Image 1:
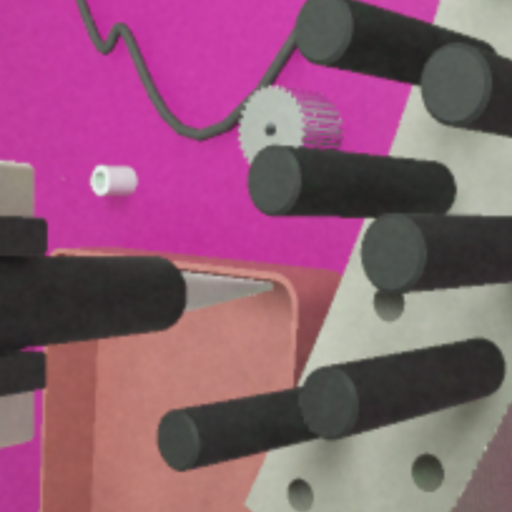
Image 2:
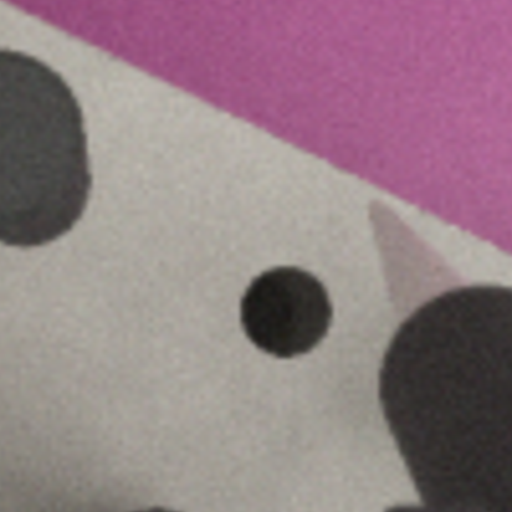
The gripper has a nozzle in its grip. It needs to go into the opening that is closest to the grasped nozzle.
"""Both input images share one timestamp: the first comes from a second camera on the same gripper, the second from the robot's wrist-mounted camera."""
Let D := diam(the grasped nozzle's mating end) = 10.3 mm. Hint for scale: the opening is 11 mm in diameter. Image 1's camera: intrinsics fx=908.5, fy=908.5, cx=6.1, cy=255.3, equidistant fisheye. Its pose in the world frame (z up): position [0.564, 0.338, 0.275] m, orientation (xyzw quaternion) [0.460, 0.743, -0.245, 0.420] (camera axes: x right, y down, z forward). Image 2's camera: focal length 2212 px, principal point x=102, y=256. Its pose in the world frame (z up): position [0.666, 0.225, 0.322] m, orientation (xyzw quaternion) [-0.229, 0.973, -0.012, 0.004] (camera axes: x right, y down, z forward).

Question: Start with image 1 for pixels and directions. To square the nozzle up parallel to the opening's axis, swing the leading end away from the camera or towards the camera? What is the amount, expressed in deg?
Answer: 17 degrees towards
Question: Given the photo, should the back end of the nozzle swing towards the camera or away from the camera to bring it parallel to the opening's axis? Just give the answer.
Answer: away
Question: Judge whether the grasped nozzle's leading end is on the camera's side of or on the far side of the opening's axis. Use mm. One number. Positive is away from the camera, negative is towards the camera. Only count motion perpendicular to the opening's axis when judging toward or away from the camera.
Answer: +9.6
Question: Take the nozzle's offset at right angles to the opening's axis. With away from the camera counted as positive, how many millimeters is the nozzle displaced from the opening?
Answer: 9.6 mm
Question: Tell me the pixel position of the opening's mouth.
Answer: x=388, y=302
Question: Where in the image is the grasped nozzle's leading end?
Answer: x=269, y=286
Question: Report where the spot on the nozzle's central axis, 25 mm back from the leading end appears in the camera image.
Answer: x=224, y=289
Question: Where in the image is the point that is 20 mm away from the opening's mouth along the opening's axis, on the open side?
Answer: x=347, y=307
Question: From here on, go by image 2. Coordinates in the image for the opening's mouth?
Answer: x=285, y=311
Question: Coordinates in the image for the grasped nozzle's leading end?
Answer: x=377, y=209
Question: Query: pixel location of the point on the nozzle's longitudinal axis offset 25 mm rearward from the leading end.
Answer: x=417, y=275
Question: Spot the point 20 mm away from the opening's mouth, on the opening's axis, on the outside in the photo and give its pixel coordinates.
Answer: x=300, y=311
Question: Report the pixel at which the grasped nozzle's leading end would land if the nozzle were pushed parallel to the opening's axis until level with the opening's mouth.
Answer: x=336, y=224
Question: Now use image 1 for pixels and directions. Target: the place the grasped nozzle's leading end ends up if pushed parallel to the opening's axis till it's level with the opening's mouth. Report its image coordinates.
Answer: x=359, y=280
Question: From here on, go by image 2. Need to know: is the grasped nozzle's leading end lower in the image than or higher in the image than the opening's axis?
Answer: higher
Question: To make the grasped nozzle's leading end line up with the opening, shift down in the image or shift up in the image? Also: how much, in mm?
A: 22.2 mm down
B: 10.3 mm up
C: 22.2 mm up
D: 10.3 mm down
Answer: D
